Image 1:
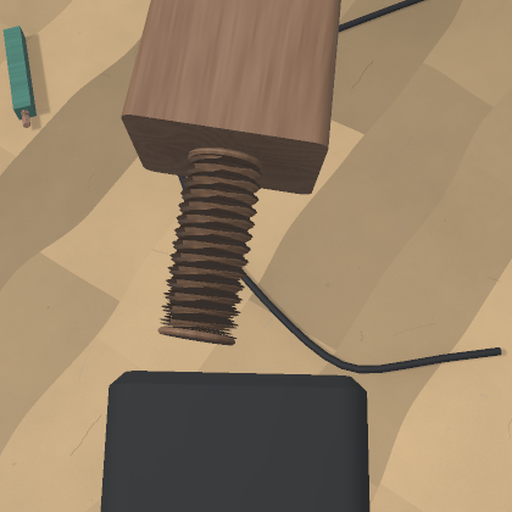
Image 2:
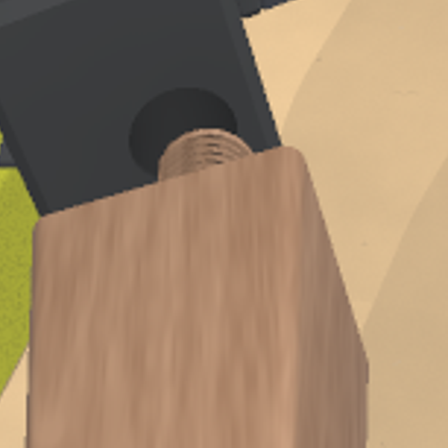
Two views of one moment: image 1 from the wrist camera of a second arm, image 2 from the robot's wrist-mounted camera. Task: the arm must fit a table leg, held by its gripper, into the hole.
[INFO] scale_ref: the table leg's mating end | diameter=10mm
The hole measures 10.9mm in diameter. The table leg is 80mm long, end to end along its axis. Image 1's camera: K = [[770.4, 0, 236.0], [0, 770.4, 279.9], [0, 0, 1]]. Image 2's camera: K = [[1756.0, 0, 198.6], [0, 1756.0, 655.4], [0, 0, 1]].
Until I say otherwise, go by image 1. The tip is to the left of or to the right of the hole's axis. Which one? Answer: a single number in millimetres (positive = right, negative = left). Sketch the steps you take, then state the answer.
Tip at (196, 339), hole at (205, 395)
Gap along the axis ≈ 6.8 mm
Pushed straight in, it lands at (194, 395)
Its miss has a component of 11.7 px left
Scale that way ≈ 8.34 px/mm
Offset = 11.7 / 8.34 = 1.4 mm
Answer: -1.4

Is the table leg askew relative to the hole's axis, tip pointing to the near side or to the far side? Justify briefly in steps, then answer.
Tip at (196, 339)
30 mm back along its center line: (234, 106)
If it were straight, that would be at (204, 118)
The difference has a component of 16.7 px to the near side
At about 3.68 px/mm, that's 16.7 / 3.68 = 4.5 mm
Its rear end leans asin(4.5 / 30) = 9° that way, so its tip points to the far side
Answer: Far side

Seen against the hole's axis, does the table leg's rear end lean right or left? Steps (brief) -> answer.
Tip at (196, 339)
30 mm back along its center line: (234, 106)
If it were straight, that would be at (204, 118)
The difference has a component of 29.4 px right
At about 7.67 px/mm, that's 29.4 / 7.67 = 3.8 mm
Its rear end leans asin(3.8 / 30) = 7° that way, so its tip points left
Answer: Right
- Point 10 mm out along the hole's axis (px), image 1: (208, 313)
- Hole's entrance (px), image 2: (183, 137)
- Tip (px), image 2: (209, 173)
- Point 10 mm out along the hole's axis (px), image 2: (199, 195)
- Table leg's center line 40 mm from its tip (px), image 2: (201, 415)
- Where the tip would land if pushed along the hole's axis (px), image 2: (198, 135)
